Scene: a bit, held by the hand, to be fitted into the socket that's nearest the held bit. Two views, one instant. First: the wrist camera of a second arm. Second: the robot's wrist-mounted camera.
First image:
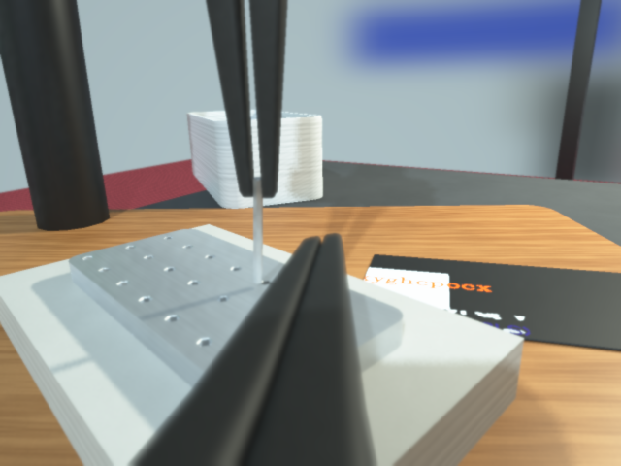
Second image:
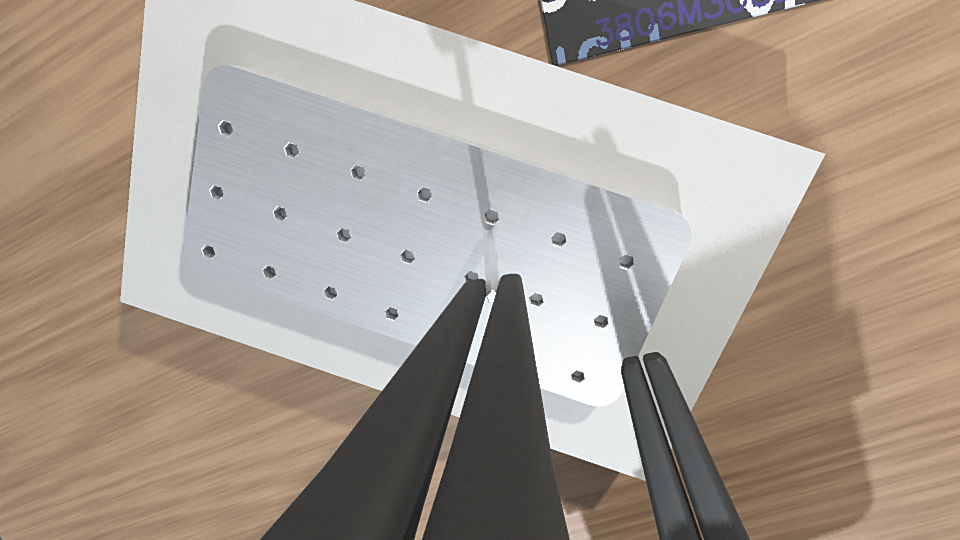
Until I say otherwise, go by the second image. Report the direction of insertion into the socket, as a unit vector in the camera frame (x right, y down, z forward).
[0.12, -0.31, 0.94]
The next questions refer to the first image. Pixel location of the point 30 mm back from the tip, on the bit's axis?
(258, 199)
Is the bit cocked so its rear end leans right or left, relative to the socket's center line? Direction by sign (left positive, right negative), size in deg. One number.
-3
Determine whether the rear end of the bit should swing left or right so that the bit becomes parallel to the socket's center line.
Left
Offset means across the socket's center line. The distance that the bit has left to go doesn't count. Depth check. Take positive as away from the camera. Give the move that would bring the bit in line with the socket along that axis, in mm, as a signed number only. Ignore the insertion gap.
+3.2
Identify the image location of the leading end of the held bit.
(258, 282)
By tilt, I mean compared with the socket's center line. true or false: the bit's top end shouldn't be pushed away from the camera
false
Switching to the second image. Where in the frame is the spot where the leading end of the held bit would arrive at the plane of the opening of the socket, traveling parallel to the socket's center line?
(489, 233)
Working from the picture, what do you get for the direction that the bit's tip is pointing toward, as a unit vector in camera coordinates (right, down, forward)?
[-0.01, -0.38, 0.92]
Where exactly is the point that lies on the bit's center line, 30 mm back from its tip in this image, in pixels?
(492, 282)
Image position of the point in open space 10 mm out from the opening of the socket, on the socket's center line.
(487, 225)
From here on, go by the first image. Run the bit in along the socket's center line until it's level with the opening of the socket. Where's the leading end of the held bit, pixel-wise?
(258, 286)
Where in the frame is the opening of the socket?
(266, 282)
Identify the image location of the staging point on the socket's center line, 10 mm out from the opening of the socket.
(264, 255)
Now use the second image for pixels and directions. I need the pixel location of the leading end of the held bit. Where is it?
(489, 235)
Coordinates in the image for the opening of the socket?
(491, 217)
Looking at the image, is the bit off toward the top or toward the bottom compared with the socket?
It's off toward the bottom of the image.
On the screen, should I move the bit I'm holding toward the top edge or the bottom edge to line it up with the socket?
top
